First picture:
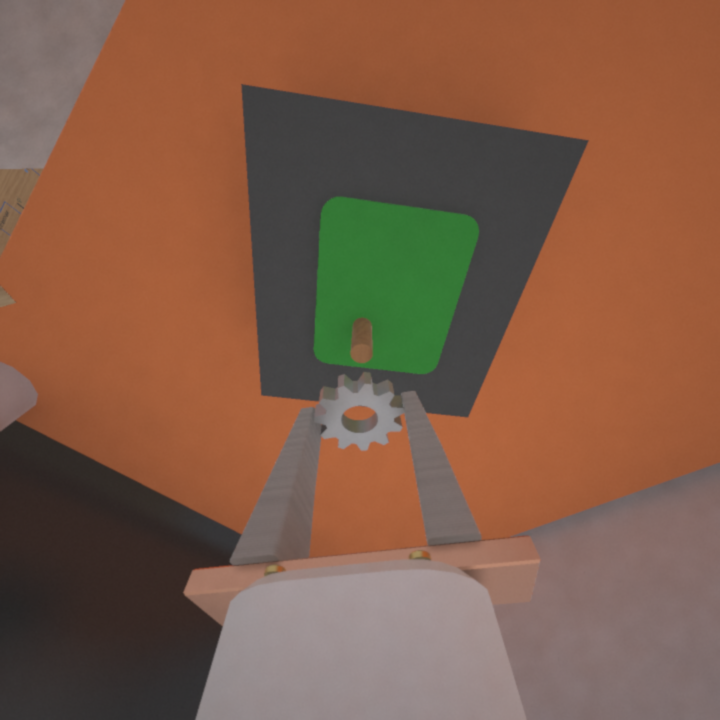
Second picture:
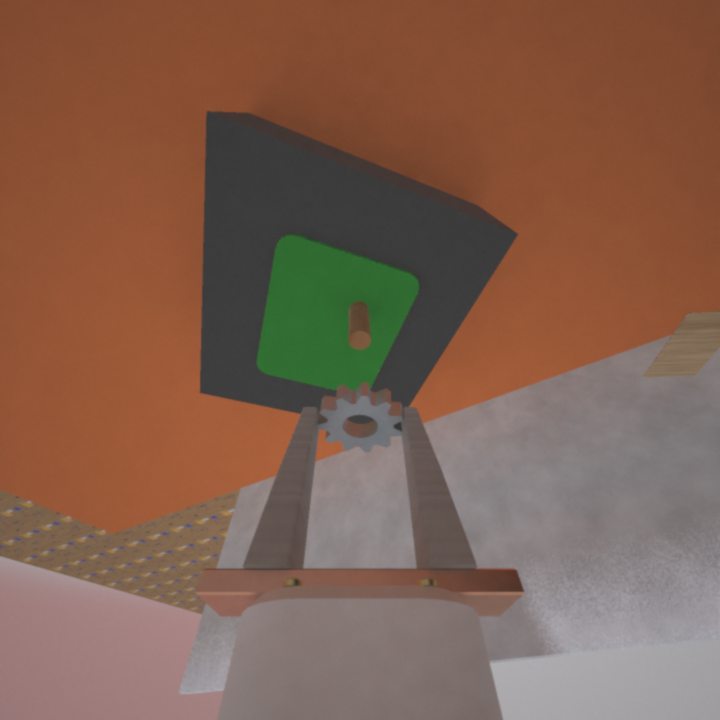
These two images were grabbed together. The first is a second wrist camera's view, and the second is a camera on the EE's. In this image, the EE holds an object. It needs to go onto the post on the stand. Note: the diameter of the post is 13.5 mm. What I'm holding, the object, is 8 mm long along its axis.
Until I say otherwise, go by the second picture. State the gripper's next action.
Swing the object's rear end 2.7° to the right, pivoting on its leading end. Shift the object 4 mm nearer to the camera. Then push it straight on.
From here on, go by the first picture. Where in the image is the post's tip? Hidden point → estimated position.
[361, 353]
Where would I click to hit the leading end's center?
[359, 407]
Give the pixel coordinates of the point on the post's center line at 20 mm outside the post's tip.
[361, 372]
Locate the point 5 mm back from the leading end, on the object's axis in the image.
[359, 414]
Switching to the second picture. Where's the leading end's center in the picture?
[360, 412]
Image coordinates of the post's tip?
[359, 340]
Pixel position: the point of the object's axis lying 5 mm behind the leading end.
[360, 421]
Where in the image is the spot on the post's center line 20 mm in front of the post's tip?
[360, 361]
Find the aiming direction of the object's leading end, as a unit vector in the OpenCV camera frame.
[0.03, -0.62, 0.78]
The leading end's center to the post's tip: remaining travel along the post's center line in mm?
53 mm
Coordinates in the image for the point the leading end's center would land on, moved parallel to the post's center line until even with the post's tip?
[359, 346]
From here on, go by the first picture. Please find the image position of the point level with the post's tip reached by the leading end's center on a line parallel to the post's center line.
[360, 347]
